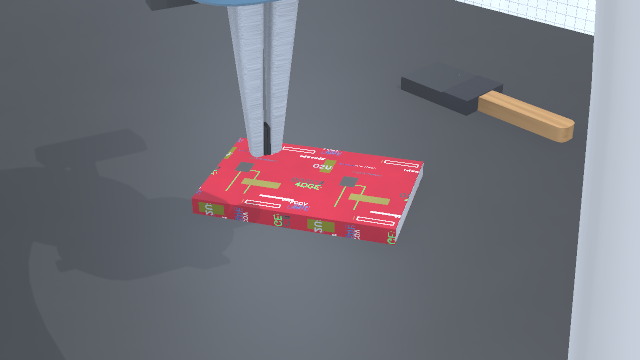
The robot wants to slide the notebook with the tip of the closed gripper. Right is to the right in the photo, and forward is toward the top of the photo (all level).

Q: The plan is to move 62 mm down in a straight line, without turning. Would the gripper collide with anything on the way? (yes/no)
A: no
